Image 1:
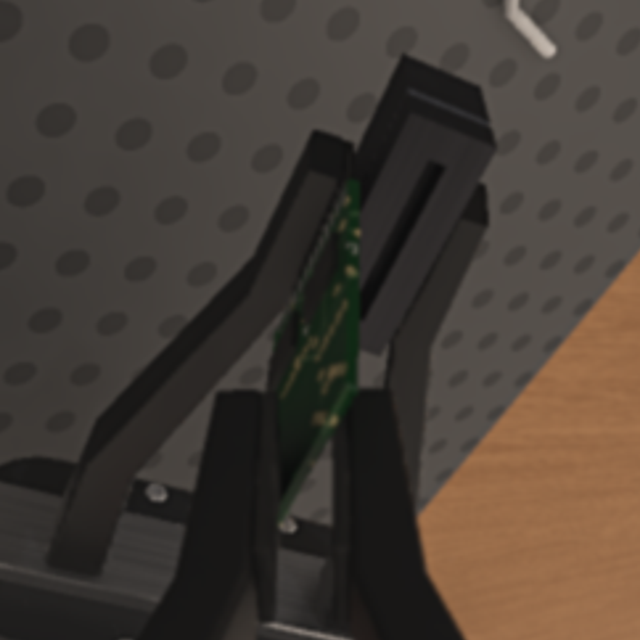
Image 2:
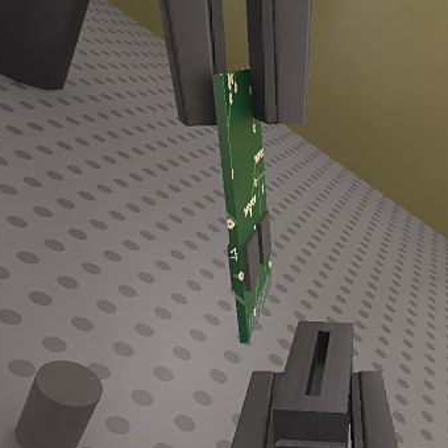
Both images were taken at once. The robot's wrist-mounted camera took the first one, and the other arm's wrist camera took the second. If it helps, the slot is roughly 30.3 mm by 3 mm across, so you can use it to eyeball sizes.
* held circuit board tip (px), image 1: [314, 260]
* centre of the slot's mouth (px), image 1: [394, 244]
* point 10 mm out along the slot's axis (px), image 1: [398, 279]
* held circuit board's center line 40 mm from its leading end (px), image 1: [303, 444]
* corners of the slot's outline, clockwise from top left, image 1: [428, 159], [446, 166], [363, 321], [347, 315]
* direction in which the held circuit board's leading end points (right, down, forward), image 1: [0.01, -0.65, 0.76]
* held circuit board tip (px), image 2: [257, 311]
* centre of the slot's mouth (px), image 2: [319, 360]
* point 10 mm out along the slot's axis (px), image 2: [319, 318]
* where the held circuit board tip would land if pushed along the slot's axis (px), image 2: [260, 359]
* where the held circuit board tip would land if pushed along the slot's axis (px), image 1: [315, 221]

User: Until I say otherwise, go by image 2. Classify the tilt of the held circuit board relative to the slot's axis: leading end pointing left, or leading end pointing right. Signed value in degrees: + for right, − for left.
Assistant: 1

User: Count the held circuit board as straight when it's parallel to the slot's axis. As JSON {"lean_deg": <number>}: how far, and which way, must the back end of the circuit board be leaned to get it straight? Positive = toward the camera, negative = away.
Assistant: {"lean_deg": -2}

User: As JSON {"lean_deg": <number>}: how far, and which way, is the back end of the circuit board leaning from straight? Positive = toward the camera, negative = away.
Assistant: {"lean_deg": 2}

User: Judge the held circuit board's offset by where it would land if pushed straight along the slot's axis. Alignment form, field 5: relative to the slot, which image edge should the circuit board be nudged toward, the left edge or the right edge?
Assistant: Right edge

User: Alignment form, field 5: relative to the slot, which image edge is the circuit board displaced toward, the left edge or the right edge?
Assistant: Left edge

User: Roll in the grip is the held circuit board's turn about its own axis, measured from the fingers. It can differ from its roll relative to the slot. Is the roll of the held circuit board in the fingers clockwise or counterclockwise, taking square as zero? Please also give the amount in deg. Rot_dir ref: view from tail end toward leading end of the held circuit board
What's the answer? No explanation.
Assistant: clockwise, 23°

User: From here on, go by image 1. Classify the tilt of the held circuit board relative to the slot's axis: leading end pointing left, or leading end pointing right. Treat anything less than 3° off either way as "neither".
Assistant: neither

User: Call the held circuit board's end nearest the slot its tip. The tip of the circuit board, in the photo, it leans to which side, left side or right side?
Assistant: right
